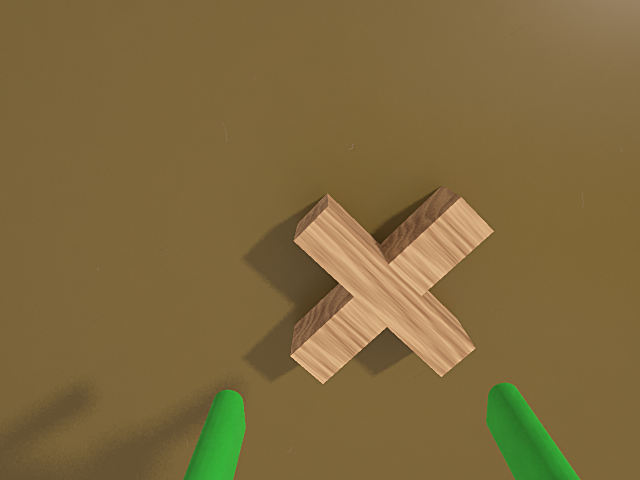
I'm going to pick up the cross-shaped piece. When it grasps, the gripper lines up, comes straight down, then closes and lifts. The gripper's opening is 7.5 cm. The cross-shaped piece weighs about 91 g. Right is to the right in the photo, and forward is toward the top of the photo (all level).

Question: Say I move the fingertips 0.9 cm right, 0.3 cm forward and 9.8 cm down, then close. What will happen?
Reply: It's held firmly, and lifts cleanly.

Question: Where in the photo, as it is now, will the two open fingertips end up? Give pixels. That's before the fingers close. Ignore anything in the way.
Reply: [292, 288] and [438, 283]

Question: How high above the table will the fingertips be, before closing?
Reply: 1.9 cm

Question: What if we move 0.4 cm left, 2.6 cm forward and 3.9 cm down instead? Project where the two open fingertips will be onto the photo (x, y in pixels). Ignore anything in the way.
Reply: [247, 287] and [445, 281]

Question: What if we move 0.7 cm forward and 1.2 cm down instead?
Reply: [249, 374] and [476, 368]

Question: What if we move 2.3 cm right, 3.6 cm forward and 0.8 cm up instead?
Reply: [317, 318] and [595, 310]

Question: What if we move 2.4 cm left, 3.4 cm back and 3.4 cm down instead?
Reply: [204, 430] and [389, 425]

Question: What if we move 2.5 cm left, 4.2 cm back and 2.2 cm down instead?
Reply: [193, 469] and [389, 465]

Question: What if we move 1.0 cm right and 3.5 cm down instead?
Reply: [284, 356] and [480, 350]

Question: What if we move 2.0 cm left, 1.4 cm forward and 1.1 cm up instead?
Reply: [162, 396] and [431, 389]
